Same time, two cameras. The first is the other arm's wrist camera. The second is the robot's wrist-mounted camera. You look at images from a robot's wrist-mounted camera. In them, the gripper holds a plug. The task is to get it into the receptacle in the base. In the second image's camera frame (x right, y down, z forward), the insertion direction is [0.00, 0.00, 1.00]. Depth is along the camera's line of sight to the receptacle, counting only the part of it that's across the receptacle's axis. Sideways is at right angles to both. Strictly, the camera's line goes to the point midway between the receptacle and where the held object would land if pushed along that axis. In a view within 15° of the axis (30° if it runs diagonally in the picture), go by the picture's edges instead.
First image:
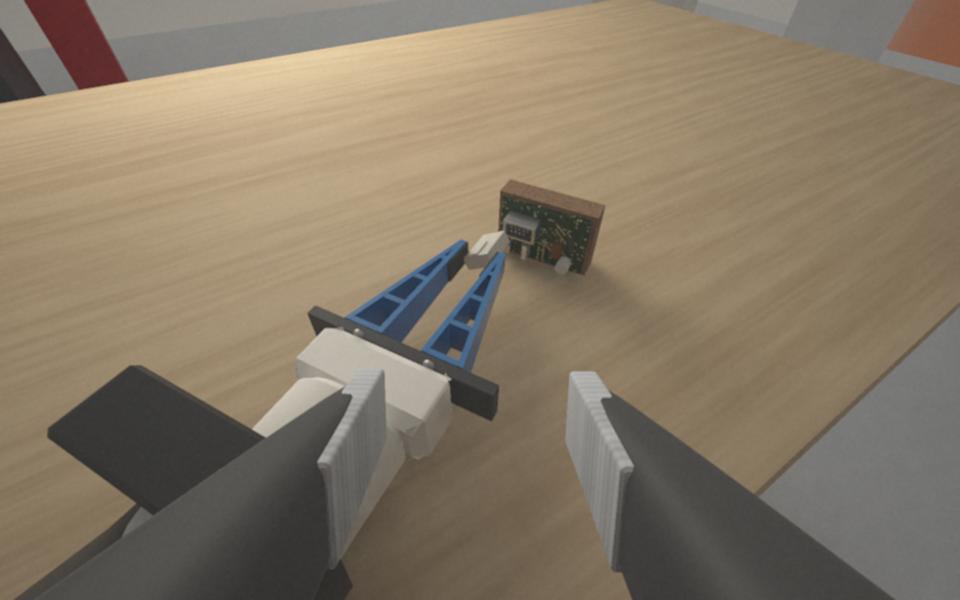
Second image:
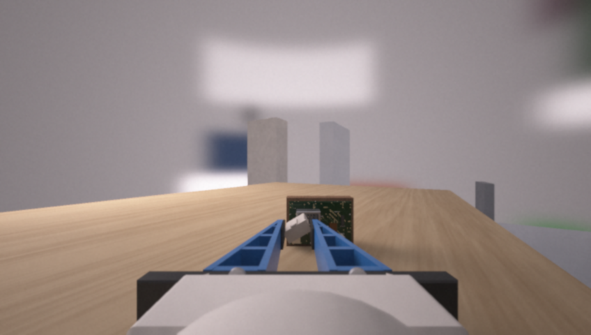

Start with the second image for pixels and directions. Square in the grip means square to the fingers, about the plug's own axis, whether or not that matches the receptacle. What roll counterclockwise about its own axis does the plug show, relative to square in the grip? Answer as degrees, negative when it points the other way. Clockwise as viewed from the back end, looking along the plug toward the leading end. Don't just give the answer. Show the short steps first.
Across its leading end, its midline runs from (288,227) to (306,216)
Square in the fingers, that would run from (287,222) to (307,222)
So it's rolled about 30° counterclockwise
So: 30

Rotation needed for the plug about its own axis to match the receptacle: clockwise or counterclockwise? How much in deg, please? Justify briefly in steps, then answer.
Across its leading end, its midline runs from (288,227) to (306,216)
Matched to the receptacle, that would run from (287,222) to (307,222)
So it's rolled about 30° counterclockwise
So: clockwise, 30°

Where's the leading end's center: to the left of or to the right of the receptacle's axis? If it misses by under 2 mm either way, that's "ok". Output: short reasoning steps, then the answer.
Leading end at (297,222), receptacle at (308,218)
Gap along the axis ≈ 10.5 mm
Pushed straight in, it lands at (297,218)
Its miss has a component of 11.0 px left
Scale that way ≈ 1.25 px/mm
Offset = 11.0 / 1.25 = 8.8 mm
So: left
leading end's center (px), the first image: (496,238)
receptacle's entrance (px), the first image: (518,232)
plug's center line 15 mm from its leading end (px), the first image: (484,253)
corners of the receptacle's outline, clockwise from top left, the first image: (505,222), (532,231), (530,242), (505,234)
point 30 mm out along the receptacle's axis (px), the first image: (495,263)
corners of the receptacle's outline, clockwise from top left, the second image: (298,213), (318,213), (318,223), (298,223)
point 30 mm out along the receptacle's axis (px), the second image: (310,230)
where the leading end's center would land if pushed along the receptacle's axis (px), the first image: (504,228)

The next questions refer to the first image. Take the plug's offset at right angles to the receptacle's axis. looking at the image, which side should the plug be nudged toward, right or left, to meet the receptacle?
right

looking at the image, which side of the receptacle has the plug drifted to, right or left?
left
